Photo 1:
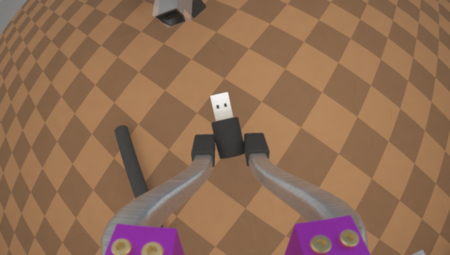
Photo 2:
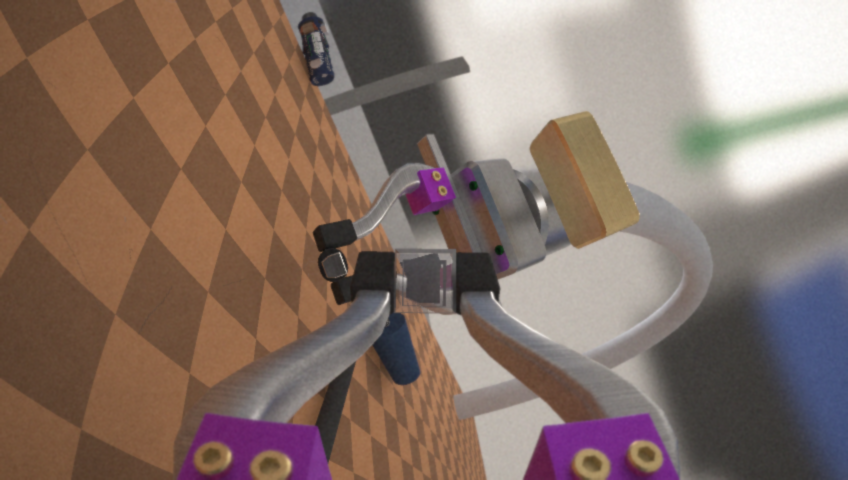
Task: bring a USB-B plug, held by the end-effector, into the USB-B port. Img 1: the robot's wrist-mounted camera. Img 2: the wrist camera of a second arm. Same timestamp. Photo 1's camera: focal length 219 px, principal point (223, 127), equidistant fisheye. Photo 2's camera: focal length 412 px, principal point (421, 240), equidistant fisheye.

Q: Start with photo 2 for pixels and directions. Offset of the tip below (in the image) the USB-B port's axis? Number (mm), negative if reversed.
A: -7.3

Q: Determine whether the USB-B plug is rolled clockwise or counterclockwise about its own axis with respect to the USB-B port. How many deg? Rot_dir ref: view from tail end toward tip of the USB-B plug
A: clockwise, 21.1 degrees

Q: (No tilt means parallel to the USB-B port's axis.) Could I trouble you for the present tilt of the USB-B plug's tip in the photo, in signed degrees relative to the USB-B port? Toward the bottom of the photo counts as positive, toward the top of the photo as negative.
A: +6.9°

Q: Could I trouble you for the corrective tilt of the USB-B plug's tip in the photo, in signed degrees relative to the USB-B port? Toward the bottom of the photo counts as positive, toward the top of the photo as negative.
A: -6.9°
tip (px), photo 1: (218, 94)
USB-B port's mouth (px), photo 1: (171, 18)
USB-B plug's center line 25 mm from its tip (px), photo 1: (230, 146)
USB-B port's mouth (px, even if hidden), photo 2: (423, 285)
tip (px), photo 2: (333, 266)
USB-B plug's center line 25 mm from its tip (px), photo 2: (332, 264)
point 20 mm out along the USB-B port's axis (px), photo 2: (421, 287)
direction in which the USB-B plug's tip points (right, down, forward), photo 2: [0.24, -0.02, -0.97]
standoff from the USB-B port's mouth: 25.8 mm
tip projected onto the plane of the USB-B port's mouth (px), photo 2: (316, 258)
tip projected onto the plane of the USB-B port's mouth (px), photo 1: (217, 45)

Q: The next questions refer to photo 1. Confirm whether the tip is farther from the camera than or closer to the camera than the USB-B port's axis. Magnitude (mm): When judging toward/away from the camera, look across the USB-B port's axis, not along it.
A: farther, 23.8 mm

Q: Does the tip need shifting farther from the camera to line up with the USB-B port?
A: no
